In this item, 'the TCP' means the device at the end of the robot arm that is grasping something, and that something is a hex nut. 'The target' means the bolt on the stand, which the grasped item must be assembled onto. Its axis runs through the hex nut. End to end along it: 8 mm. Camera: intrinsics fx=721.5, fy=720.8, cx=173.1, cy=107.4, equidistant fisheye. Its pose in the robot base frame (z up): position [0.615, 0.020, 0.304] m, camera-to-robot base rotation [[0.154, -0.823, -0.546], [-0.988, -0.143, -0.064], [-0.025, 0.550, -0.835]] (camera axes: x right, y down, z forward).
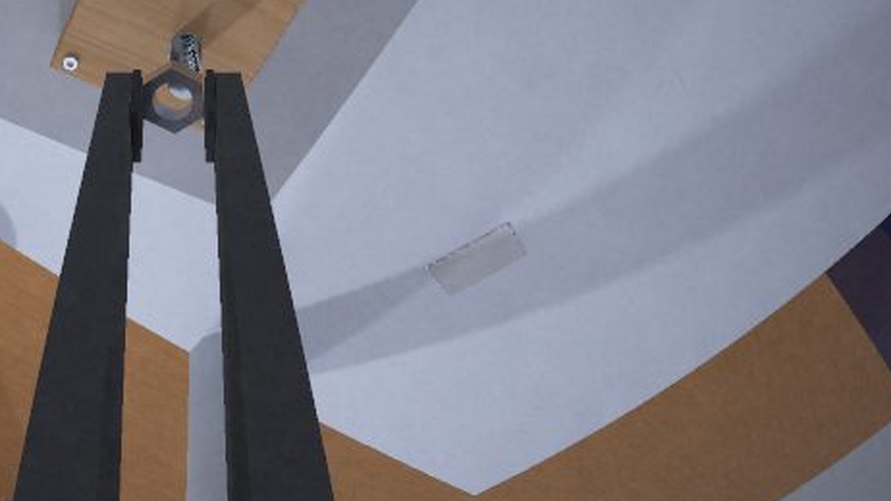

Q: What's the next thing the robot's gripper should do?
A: Tilt the hex nut's back end 3° right and 13° away from the camera, pivoting on its leading end. Shift the hex nut 3 mm right and 1 mm away from the camera. Then guide it straight on.
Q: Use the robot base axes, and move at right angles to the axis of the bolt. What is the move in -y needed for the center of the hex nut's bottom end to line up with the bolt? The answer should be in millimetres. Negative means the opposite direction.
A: 3
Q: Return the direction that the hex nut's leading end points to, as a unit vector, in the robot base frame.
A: [-0.22, -0.09, -0.97]
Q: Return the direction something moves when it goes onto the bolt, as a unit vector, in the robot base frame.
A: [0.00, 0.00, -1.00]
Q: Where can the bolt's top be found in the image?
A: [184, 85]
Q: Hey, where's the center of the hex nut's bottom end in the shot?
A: [175, 91]
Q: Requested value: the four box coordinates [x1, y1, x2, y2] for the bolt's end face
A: [167, 70, 201, 99]
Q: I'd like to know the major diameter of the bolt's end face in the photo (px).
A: 34 px
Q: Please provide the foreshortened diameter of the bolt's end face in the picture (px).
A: 29 px
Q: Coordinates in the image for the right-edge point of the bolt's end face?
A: [201, 86]
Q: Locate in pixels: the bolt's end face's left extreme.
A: [167, 85]
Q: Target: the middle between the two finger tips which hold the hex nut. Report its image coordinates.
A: [173, 94]
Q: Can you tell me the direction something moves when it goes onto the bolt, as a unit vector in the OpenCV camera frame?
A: [0.03, -0.55, 0.84]
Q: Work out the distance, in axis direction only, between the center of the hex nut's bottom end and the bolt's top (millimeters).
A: 5 mm
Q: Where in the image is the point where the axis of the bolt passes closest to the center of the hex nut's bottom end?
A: [184, 94]
